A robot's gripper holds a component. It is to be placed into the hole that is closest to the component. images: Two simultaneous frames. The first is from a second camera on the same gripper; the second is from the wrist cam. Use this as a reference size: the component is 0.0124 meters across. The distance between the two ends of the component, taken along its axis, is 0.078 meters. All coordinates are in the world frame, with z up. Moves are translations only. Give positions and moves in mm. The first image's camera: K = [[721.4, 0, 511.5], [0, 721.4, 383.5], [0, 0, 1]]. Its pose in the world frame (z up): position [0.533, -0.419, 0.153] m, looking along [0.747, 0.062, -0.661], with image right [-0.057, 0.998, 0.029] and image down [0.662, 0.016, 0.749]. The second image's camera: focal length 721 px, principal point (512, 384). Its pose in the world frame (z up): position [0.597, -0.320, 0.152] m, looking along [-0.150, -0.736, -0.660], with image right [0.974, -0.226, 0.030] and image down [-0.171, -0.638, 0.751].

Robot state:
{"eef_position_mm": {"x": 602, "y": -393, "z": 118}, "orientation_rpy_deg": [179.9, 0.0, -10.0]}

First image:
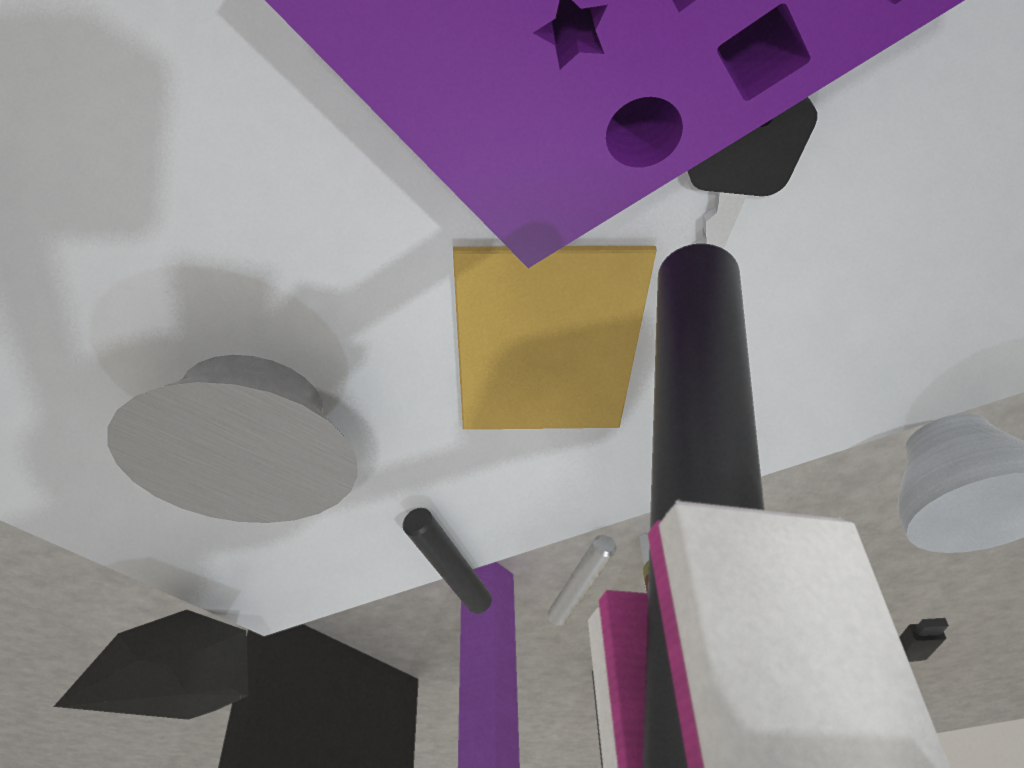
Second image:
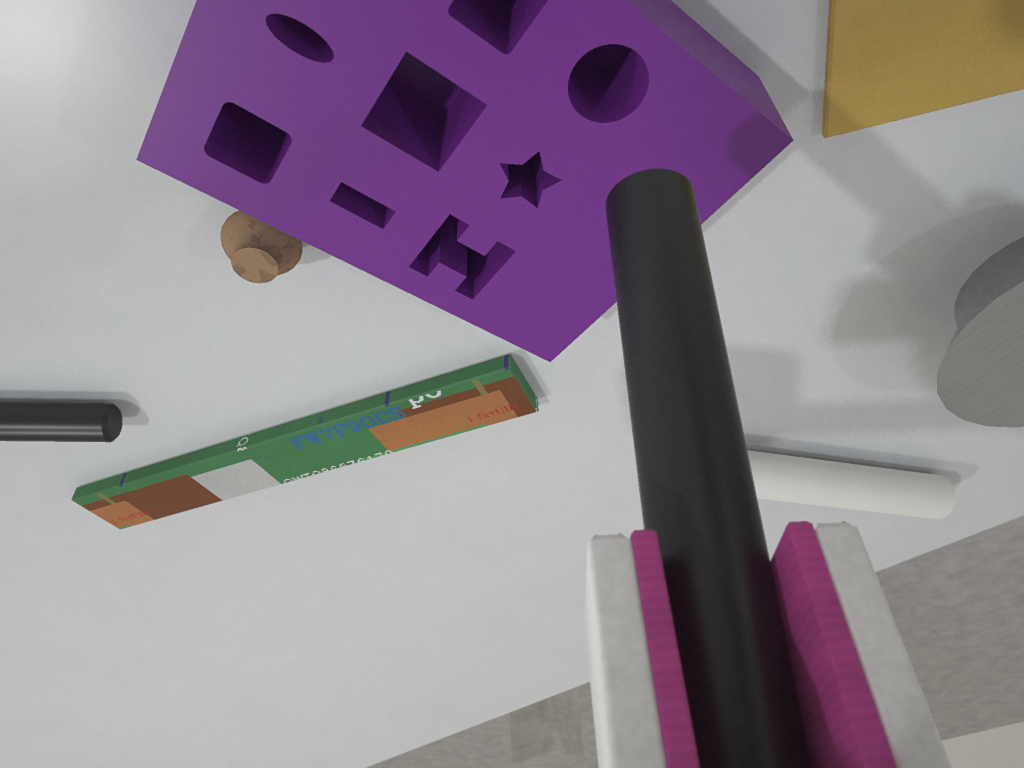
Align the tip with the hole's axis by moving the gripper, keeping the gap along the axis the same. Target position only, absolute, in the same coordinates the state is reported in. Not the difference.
{"x": 601, "y": -396, "z": 118}
